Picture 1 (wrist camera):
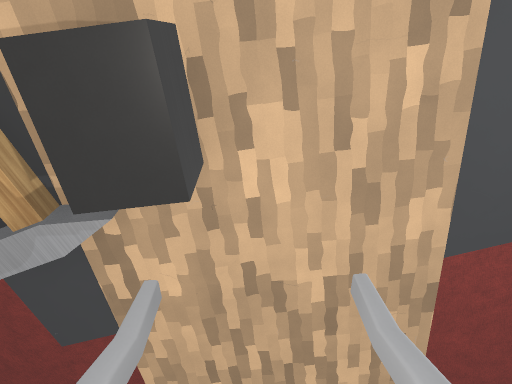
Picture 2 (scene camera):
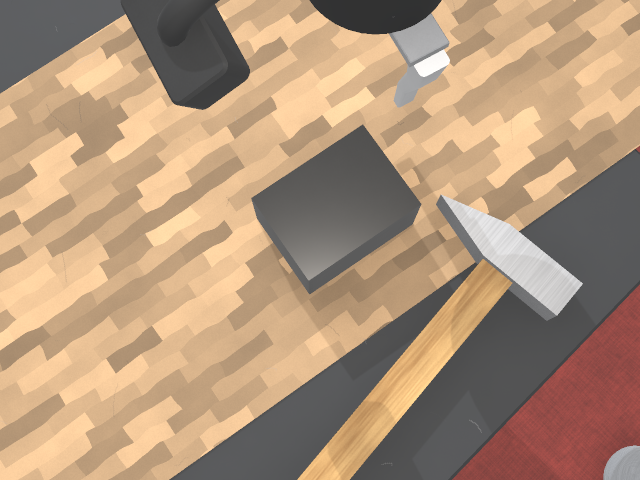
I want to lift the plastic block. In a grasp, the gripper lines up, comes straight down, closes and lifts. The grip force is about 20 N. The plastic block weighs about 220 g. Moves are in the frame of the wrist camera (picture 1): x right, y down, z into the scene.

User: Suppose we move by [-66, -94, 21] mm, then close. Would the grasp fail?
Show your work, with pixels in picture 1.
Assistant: Open fingertips: [33, 75] and [198, 70]
Their height above the table: 31 mm
Way in: clear.
The fingers overlap it by 22 mm from their tips.
Width at the pads: 59 mm
Once gripped, the pads press on it head-on.
Weight: about 220 g
Center of mass: [125, 116], 22 mm horizontally from the middle of where it's gripped
The pads can hold that.
Answer: No

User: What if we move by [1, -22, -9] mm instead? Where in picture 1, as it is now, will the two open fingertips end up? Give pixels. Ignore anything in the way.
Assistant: [156, 237] and [362, 231]

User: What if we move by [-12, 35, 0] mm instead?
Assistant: [129, 377] and [320, 370]
